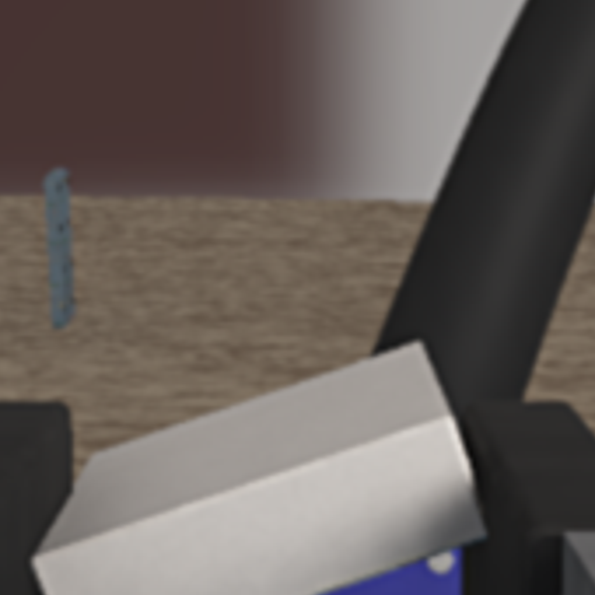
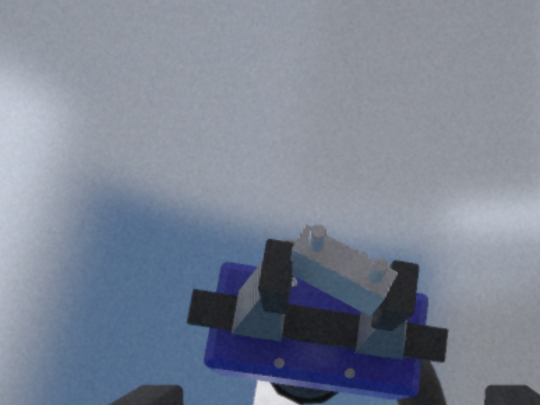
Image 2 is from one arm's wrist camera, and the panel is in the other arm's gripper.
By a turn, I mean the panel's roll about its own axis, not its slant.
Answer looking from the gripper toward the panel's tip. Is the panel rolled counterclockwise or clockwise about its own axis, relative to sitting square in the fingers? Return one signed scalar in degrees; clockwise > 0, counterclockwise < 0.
-19
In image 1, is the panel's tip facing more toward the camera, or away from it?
Away
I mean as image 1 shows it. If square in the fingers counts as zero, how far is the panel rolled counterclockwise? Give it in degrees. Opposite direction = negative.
19
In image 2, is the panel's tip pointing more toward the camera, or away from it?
Toward
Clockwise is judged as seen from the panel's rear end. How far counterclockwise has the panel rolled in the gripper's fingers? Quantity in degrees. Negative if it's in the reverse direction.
19
